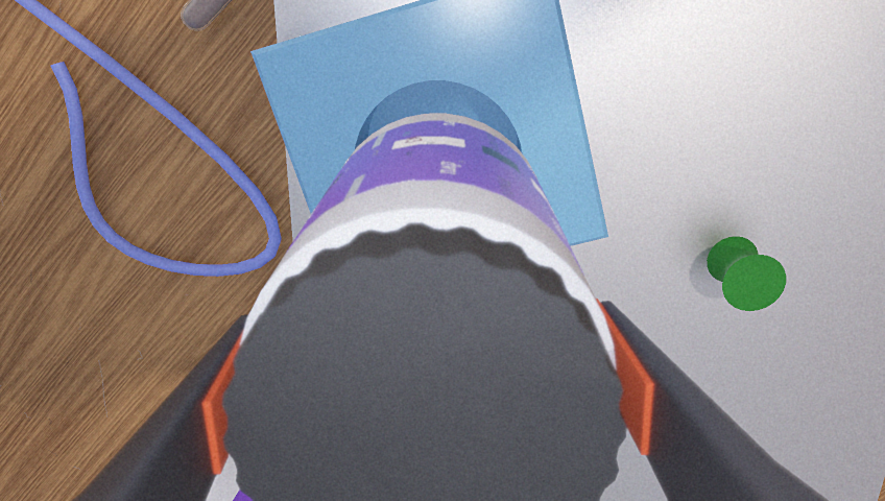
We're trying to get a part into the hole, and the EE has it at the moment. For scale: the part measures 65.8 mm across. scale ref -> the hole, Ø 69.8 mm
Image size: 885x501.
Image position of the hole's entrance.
(437, 166)
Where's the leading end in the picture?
(437, 218)
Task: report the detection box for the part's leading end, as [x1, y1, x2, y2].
[338, 119, 536, 308]
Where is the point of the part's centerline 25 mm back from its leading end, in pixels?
(435, 246)
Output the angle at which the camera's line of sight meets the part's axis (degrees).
18
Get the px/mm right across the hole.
2.4
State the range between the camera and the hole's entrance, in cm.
28.2 cm
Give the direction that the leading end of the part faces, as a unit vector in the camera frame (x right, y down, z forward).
[0.01, -0.35, 0.94]
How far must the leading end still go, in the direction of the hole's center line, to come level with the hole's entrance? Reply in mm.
Hard to tell when looking along the axis: probably 47 to 76 mm. A look from the side would help.
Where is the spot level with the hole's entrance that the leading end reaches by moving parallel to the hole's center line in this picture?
(446, 161)
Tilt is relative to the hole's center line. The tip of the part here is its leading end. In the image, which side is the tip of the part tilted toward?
Left
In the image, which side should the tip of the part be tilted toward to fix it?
Right
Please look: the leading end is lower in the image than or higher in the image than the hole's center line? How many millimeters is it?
2 mm higher
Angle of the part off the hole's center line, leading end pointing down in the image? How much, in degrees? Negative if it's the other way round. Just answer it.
1
